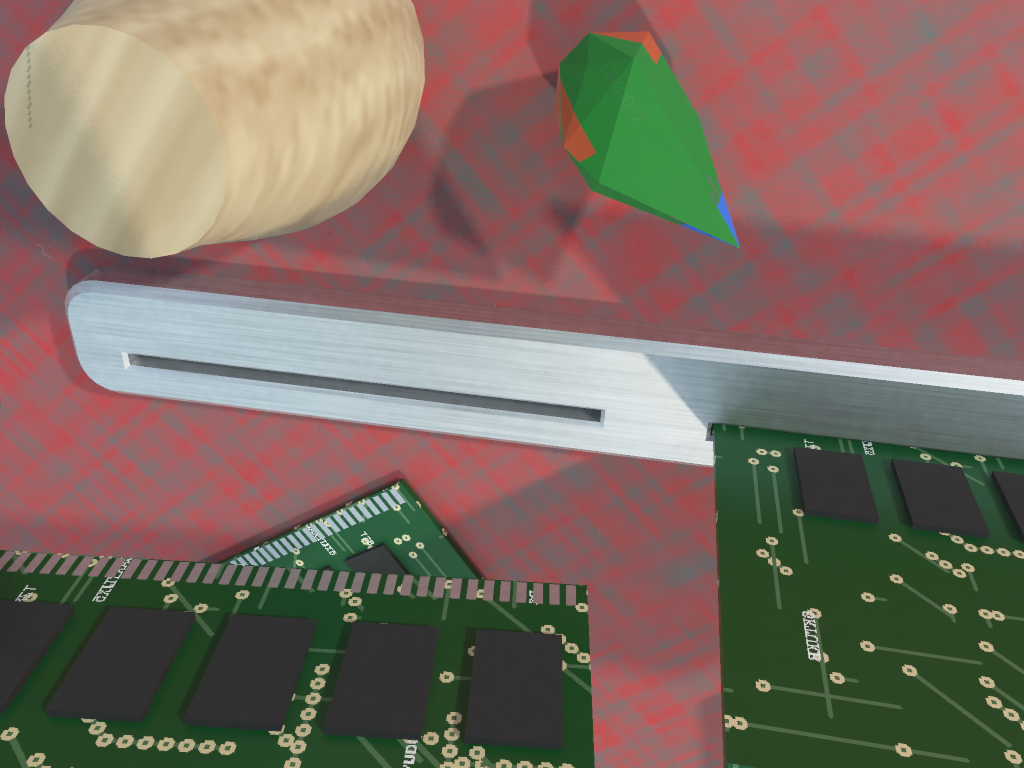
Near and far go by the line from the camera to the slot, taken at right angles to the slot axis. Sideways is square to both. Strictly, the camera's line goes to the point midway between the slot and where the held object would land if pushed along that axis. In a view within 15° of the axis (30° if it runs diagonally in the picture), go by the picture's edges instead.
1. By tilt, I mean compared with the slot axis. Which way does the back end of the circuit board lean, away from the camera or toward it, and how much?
Toward the camera, 6 degrees.
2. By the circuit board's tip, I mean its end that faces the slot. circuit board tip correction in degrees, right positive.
5
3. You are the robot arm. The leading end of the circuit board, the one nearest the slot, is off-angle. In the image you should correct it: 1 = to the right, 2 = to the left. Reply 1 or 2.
1
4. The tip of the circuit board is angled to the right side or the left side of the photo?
It is angled to the left side.
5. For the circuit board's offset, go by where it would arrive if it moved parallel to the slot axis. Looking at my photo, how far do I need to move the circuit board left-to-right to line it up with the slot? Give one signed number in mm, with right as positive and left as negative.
-2.5 mm
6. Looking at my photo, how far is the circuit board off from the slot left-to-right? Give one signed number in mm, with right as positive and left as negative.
+2.5 mm
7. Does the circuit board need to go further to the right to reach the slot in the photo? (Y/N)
N
